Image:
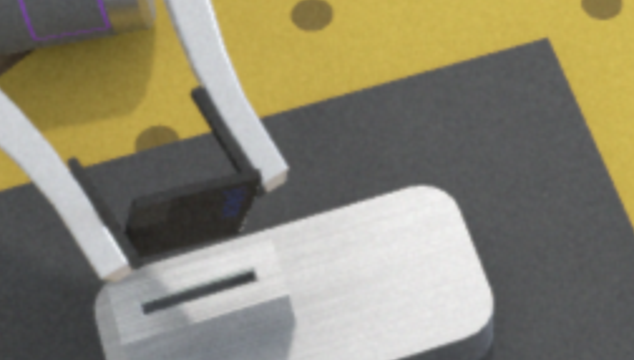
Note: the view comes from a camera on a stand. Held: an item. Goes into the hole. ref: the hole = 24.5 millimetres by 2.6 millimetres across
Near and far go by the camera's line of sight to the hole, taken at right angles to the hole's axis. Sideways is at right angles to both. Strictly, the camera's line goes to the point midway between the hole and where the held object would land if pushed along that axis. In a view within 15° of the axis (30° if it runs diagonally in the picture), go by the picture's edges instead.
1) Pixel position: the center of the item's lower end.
(180, 243)
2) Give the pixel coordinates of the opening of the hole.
(198, 291)
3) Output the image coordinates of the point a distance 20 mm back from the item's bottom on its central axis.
(191, 209)
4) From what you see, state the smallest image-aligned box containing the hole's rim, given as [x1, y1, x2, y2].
[139, 269, 256, 313]
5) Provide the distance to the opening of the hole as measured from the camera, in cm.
34.7 cm
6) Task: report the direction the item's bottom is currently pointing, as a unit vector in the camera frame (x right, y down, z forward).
[-0.32, 0.32, 0.89]
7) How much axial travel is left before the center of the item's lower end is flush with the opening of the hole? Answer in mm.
20.9 mm
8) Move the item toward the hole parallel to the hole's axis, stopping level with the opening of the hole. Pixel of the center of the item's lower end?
(198, 291)
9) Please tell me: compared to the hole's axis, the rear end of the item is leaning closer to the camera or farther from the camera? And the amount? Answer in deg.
15° closer
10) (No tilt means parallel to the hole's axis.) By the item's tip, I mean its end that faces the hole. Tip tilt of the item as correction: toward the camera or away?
As correction, the tip should be tilted 15° toward the camera.
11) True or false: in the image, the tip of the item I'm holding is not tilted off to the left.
False
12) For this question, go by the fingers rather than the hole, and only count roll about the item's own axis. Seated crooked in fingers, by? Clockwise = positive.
+14°
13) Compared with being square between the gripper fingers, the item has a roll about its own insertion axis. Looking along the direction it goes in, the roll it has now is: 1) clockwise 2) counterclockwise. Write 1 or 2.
1
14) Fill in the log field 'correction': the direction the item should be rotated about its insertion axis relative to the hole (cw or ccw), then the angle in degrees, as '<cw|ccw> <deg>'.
cw 3
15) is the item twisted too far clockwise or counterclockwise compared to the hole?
counterclockwise
